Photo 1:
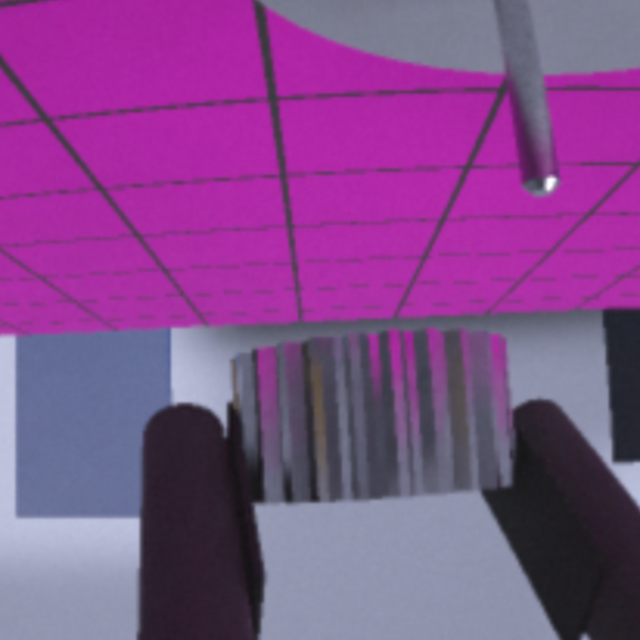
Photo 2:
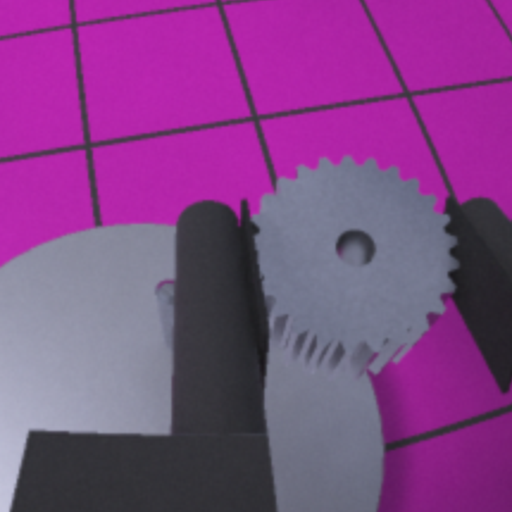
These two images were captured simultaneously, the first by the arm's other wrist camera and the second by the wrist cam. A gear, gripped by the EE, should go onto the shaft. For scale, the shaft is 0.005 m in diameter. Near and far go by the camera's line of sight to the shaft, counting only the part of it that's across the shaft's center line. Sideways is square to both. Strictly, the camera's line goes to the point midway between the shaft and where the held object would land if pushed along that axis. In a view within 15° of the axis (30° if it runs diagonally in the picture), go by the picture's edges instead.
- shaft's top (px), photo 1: (542, 192)
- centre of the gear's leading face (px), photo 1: (368, 352)
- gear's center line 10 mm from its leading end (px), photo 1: (374, 449)
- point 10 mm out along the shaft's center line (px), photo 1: (551, 271)
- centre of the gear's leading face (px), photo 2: (338, 288)
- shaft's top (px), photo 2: (168, 289)
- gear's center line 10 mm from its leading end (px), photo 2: (350, 261)
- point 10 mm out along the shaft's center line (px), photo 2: (165, 268)
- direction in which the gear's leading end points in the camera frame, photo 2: [0.04, 0.55, 0.84]
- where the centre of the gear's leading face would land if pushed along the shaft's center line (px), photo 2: (316, 331)
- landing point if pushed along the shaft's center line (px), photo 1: (355, 163)
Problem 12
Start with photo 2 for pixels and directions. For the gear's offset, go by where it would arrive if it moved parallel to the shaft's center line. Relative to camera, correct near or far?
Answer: Far
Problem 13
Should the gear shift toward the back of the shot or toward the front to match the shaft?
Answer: Toward the back
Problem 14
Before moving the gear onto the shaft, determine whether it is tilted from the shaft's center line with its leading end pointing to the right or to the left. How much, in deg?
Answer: right, 1.5°
